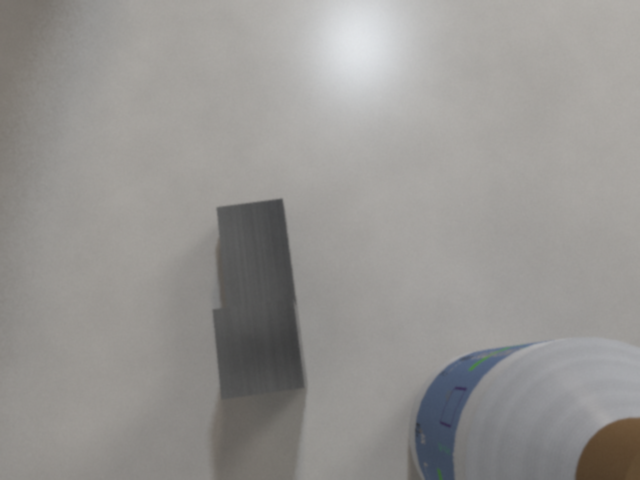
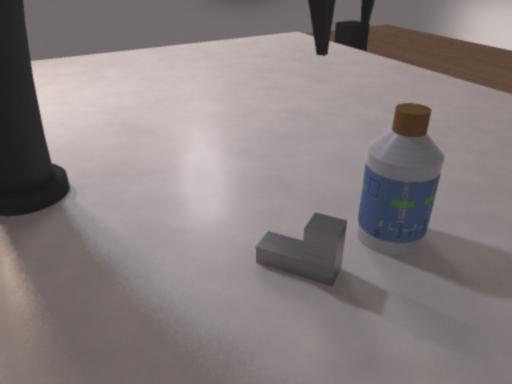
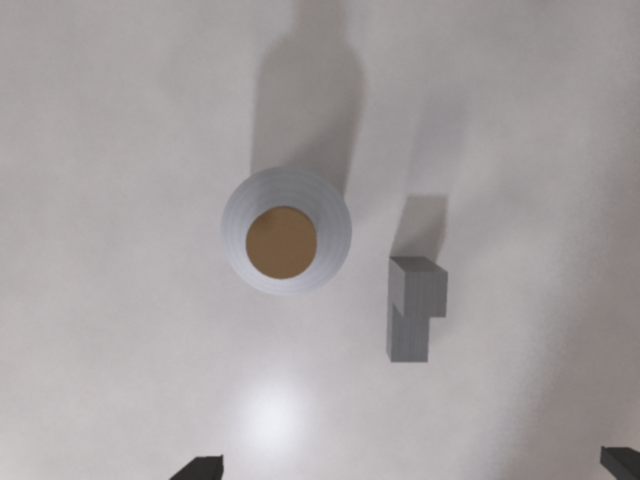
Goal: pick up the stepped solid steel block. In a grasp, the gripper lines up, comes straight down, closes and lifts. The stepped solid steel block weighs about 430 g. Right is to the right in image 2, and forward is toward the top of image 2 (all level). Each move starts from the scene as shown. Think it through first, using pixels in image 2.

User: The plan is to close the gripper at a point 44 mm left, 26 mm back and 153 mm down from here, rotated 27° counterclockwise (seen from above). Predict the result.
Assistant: Open fingertips: [277, 200] and [286, 273]
Their height above the table: 33 mm
Way in: clear.
Between the pads: nothing. They close 14 mm to the side of it.
Answer: The fingers miss it, and close on air.

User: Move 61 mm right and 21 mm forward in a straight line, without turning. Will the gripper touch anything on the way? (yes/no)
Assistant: Path of the gripper's tip: [346, 38] to [421, 32]
Height above the table: 185 mm to 185 mm
Nothing is in the way.
Answer: no

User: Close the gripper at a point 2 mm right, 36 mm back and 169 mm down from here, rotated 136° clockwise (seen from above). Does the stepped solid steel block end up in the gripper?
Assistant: Open fingertips: [310, 222] and [368, 296]
Their height above the table: 16 mm
Way in: clear.
The fingers overlap it by 34 mm from their tips.
They meet a corner or a slope.
That's too steep for friction to hold.
Answer: No
